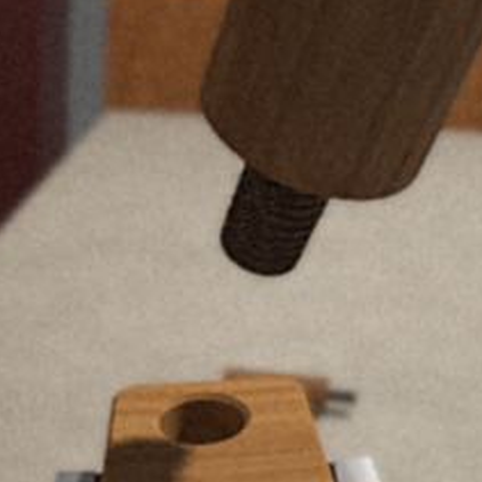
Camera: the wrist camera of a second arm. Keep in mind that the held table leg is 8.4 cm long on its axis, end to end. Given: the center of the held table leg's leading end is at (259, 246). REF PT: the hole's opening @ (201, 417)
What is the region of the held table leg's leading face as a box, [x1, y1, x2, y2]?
[218, 216, 299, 279]

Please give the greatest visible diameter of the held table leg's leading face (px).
85

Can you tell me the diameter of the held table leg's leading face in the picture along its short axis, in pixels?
57

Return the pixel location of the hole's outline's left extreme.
(158, 418)

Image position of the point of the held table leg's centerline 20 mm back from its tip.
(319, 105)

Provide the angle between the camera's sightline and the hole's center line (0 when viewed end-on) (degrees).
57

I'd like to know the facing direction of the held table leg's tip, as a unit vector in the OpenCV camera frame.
[-0.24, 0.73, 0.65]

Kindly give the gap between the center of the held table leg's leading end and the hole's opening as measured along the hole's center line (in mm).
23.2

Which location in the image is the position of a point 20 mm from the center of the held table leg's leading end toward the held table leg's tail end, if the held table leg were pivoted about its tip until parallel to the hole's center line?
(253, 68)

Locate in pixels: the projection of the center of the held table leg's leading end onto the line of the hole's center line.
(191, 245)

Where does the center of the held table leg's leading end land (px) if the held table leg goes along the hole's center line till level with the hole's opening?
(262, 420)

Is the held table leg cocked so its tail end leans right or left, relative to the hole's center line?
Right

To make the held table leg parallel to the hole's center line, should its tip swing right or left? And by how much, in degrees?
17° right

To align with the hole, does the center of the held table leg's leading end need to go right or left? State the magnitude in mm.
7.6 mm left

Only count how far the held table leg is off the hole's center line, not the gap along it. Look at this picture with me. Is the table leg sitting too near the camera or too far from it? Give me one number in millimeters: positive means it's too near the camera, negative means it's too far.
+1.3 mm

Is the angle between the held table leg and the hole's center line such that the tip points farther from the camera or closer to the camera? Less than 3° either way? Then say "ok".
Farther

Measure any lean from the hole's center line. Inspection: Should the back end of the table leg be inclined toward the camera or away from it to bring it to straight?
The back end should be inclined 27° away from the camera.
